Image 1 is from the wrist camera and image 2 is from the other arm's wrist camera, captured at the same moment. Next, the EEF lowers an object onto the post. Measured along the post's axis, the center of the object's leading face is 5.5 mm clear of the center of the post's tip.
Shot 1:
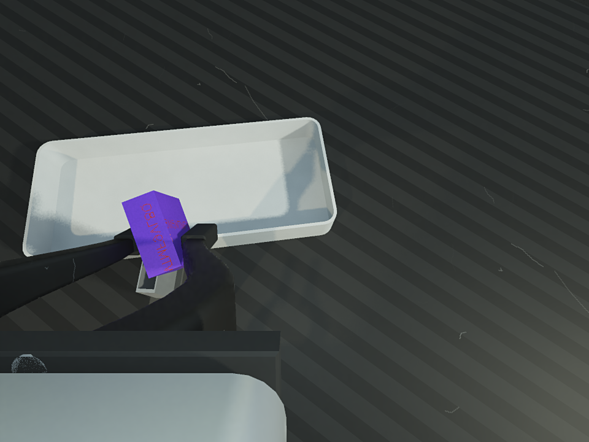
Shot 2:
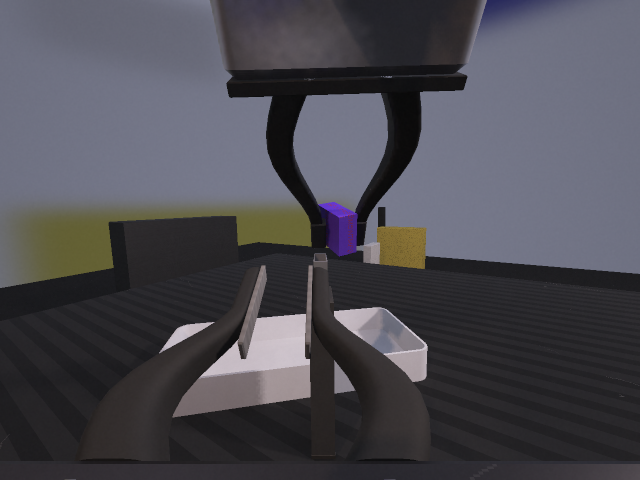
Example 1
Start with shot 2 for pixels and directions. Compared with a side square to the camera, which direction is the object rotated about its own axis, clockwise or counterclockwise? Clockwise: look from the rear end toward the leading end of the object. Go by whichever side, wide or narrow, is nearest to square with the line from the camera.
Counterclockwise
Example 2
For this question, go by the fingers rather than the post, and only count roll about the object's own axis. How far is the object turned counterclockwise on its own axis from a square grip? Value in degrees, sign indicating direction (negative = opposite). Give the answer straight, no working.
+21.2
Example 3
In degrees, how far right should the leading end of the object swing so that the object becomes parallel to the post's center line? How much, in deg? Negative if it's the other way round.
-0.4
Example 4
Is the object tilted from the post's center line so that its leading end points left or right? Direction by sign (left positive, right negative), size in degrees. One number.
-0.4
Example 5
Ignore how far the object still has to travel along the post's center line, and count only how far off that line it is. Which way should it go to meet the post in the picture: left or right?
Left
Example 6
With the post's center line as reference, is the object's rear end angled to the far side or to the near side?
Near side
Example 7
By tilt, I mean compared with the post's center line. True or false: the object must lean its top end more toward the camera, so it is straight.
False
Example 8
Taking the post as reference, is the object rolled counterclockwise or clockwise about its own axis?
Counterclockwise
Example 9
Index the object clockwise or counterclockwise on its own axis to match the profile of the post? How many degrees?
Clockwise, 24.0°
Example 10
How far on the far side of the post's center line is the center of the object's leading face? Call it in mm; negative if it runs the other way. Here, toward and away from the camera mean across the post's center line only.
+14.0
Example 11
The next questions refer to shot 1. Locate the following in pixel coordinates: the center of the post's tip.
(150, 263)
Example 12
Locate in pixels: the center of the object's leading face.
(177, 234)
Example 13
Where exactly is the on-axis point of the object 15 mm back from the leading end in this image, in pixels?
(164, 234)
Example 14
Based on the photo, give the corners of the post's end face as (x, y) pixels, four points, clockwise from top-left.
(147, 236), (165, 237), (154, 292), (135, 292)
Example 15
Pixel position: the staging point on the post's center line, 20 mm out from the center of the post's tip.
(131, 253)
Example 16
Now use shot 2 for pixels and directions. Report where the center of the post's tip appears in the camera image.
(320, 257)
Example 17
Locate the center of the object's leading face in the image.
(336, 245)
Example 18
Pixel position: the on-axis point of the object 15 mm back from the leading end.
(336, 226)
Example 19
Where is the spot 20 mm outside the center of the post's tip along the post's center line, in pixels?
(319, 227)
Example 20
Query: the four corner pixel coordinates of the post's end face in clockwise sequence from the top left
(314, 253), (325, 253), (327, 261), (313, 261)
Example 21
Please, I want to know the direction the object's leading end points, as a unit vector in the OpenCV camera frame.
[0.03, 0.91, 0.41]
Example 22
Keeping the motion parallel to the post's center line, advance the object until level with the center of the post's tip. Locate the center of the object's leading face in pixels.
(336, 253)
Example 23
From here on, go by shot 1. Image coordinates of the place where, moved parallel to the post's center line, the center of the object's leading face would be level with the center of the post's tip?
(181, 237)
